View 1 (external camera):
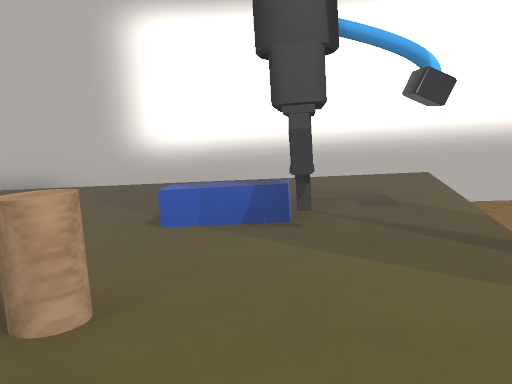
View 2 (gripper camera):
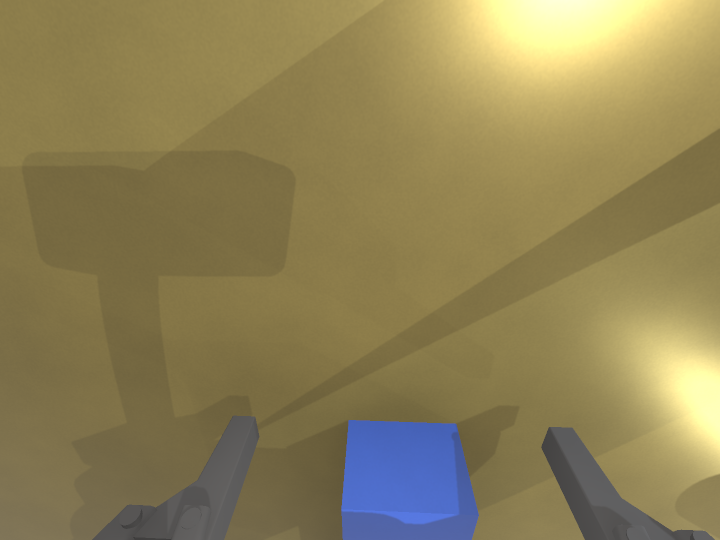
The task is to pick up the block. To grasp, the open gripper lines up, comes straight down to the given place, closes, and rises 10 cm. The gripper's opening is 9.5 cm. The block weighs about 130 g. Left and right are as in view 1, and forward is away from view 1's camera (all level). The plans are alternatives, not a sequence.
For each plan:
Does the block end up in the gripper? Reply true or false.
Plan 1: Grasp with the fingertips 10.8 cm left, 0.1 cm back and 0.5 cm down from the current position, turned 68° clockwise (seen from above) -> false
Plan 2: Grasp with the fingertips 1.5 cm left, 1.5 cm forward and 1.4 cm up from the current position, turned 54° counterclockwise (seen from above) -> false
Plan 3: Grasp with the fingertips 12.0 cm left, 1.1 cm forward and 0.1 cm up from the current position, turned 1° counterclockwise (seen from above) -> true
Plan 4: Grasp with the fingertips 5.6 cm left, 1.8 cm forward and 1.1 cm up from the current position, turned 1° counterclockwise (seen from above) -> true
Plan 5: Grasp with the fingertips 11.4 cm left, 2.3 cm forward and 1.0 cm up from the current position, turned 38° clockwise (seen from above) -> false
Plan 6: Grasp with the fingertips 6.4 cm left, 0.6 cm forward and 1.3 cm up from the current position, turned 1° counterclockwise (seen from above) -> true
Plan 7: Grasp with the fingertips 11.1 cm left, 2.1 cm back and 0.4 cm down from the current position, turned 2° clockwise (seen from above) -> false
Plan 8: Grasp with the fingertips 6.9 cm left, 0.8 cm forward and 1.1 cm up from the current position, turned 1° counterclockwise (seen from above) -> true
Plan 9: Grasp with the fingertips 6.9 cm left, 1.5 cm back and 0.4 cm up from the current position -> true
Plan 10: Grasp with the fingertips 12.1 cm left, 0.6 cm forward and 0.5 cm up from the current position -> true
